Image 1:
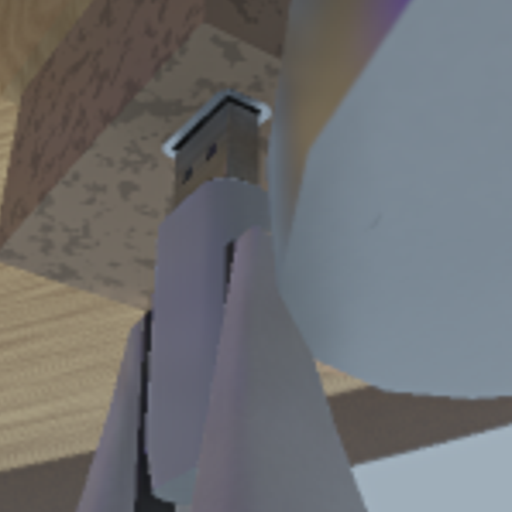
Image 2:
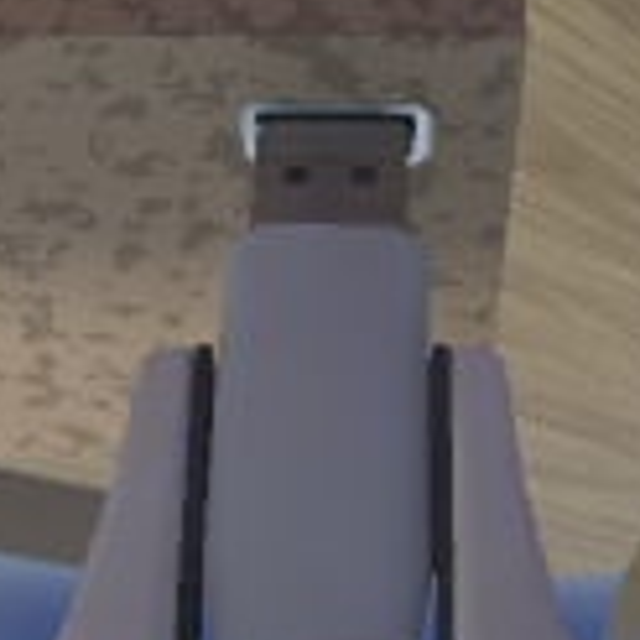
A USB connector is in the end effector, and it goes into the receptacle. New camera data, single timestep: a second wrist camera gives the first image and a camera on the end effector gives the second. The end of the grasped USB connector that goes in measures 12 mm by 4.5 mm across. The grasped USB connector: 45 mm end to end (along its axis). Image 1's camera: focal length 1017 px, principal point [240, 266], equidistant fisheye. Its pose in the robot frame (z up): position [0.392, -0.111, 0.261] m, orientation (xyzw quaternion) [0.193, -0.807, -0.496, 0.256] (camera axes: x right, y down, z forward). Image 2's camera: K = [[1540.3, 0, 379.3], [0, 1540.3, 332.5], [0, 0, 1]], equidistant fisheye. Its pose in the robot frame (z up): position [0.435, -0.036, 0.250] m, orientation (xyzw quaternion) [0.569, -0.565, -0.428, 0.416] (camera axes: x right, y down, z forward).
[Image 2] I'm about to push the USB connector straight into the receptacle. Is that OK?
Yes. It's lined up and straight, so guide it straight in.
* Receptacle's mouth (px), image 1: [215, 130]
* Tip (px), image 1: [216, 133]
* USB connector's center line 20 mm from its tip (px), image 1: [212, 272]
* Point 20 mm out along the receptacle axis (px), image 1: [210, 269]
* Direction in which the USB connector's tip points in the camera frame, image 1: [0.01, -0.84, 0.54]
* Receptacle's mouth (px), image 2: [335, 133]
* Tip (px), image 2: [332, 137]
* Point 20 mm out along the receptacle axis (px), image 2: [326, 341]
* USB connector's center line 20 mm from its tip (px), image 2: [324, 346]
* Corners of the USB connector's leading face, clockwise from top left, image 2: [257, 119], [407, 120], [406, 156], [260, 155]
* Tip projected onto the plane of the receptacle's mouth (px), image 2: [332, 135]
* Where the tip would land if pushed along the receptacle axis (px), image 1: [216, 132]
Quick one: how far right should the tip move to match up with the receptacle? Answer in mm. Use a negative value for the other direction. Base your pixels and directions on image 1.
-0.1
